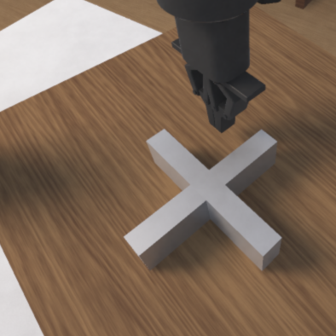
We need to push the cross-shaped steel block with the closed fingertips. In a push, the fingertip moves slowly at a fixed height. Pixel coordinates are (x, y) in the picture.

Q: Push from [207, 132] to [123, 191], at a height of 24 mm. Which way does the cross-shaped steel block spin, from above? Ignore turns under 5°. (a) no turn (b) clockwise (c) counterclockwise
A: c
